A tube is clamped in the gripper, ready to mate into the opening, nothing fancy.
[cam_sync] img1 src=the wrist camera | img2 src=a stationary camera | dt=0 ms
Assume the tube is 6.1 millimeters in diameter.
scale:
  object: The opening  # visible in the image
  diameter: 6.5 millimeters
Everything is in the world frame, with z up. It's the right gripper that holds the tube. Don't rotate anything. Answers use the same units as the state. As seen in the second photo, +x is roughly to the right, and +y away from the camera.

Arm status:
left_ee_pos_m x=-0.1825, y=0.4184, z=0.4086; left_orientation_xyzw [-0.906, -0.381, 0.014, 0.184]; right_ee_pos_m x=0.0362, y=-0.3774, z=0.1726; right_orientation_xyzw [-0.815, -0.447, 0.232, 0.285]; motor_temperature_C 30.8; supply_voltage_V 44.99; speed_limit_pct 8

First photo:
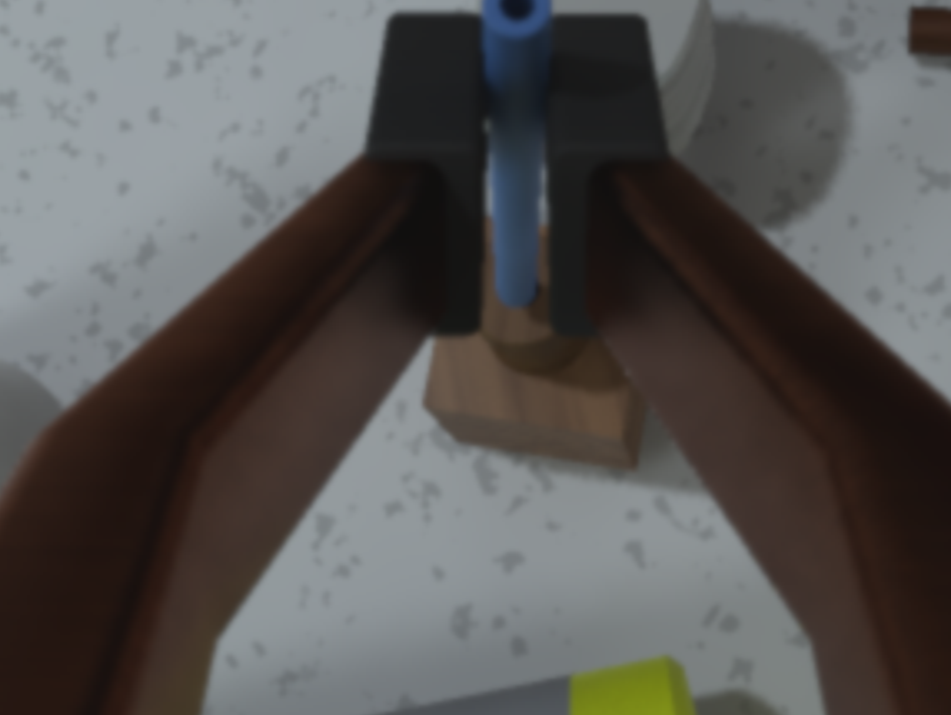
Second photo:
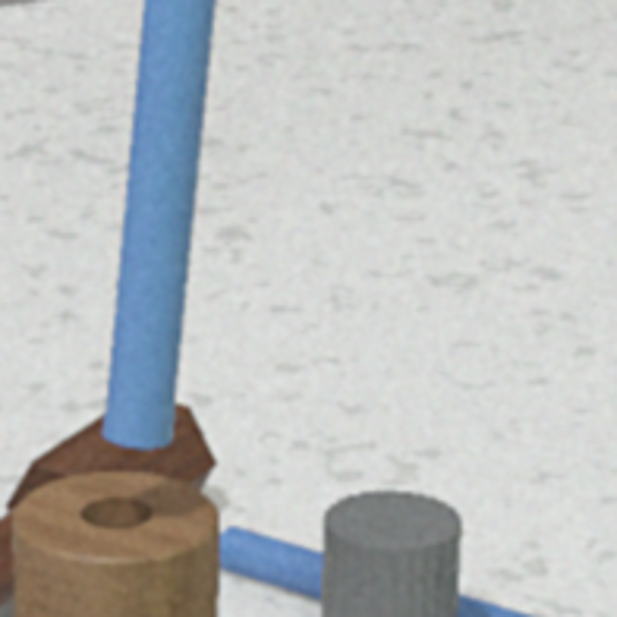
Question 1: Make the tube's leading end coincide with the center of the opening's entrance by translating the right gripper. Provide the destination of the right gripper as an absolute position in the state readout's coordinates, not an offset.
x=0.0344, y=-0.3768, z=0.1649
